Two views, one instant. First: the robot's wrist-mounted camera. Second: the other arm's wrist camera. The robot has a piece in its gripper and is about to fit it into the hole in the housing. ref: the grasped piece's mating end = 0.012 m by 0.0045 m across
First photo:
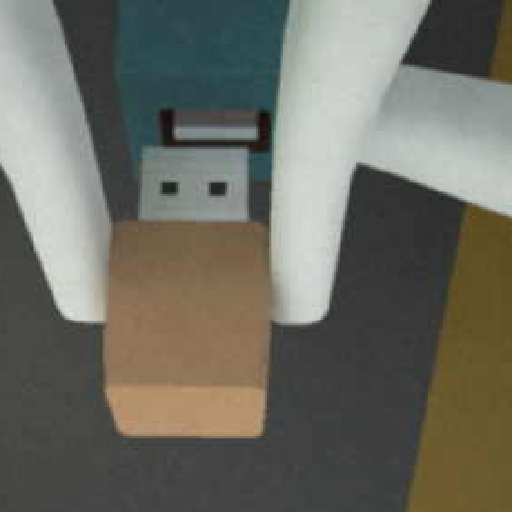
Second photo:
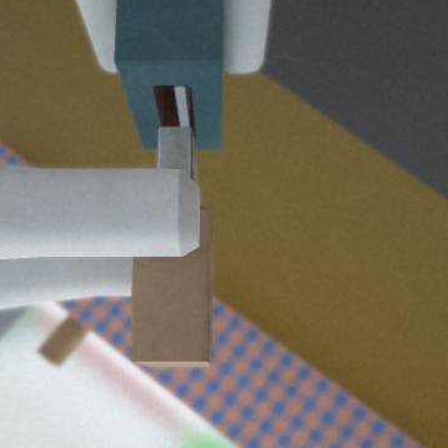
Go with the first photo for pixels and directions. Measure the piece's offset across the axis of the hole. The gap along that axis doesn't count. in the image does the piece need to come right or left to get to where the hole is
right
